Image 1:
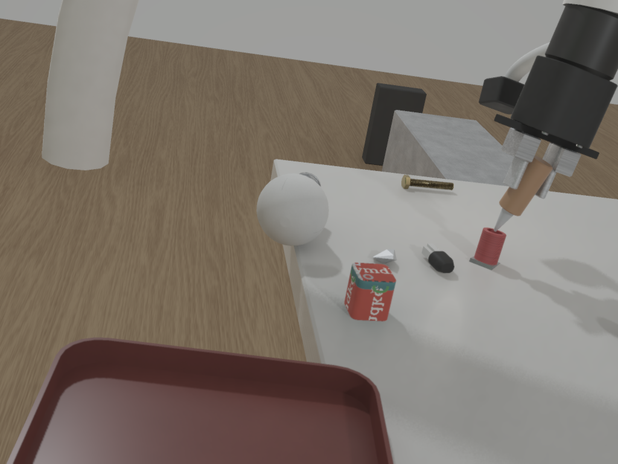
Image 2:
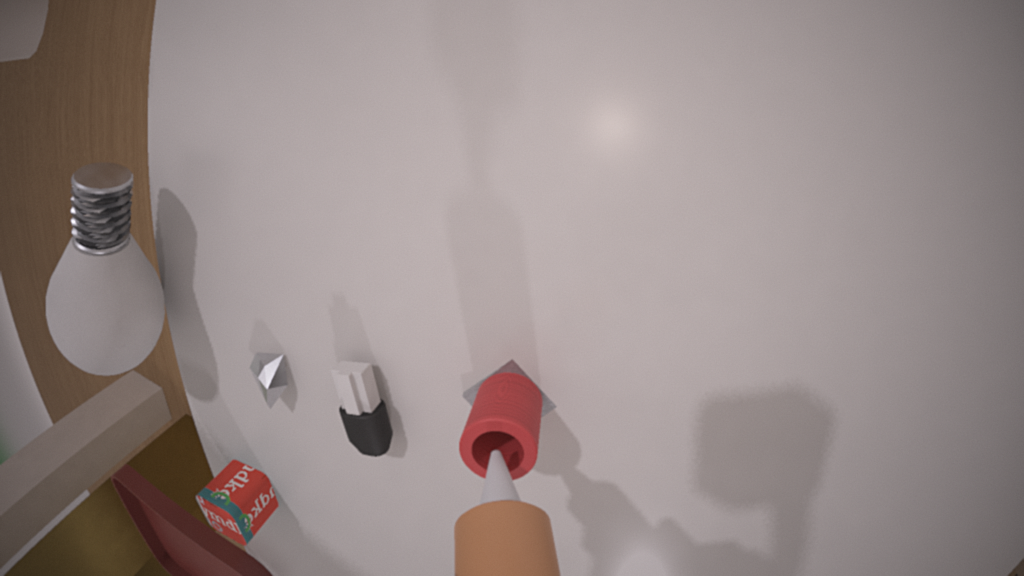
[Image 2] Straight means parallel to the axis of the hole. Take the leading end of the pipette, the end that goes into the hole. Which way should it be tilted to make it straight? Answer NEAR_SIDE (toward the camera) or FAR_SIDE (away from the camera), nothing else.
FAR_SIDE
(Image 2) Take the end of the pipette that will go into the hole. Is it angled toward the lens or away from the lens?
Toward the lens
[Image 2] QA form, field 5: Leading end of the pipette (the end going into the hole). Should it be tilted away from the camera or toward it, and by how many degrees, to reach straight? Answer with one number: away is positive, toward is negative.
9°
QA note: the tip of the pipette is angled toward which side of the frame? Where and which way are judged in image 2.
Left
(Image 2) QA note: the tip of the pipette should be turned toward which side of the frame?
Right
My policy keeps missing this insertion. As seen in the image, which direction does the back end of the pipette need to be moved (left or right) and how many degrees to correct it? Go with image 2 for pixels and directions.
Left, 13 degrees
